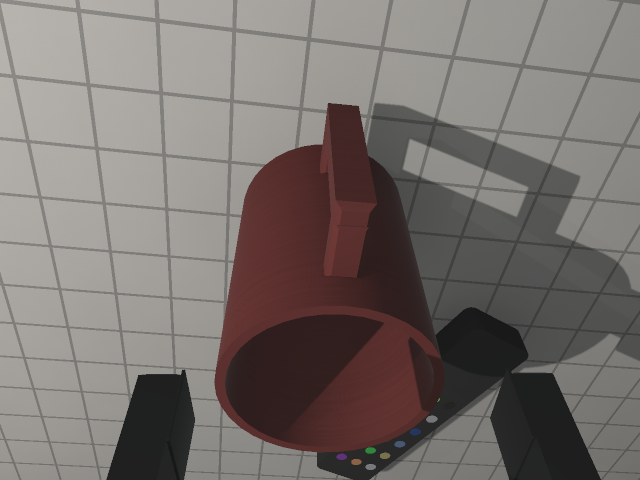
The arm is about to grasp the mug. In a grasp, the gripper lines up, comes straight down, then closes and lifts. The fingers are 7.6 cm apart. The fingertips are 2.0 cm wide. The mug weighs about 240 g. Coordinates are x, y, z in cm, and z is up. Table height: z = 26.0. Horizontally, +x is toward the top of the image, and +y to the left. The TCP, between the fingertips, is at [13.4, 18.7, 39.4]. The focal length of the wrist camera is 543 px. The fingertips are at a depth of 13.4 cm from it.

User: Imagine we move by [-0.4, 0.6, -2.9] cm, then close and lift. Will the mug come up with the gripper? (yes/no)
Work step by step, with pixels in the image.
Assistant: Open fingertips: [187, 322] and [446, 322]
Their height above the table: 10.6 cm
Way in: clear.
Between the pads: nothing. They close 0.3 cm short of it.
Answer: no

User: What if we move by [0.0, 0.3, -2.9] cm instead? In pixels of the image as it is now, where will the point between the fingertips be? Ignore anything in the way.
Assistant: [330, 311]

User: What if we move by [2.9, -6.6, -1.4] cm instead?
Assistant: [624, 264]

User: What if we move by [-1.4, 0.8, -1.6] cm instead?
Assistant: [314, 378]

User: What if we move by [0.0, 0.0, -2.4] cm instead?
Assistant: [340, 324]
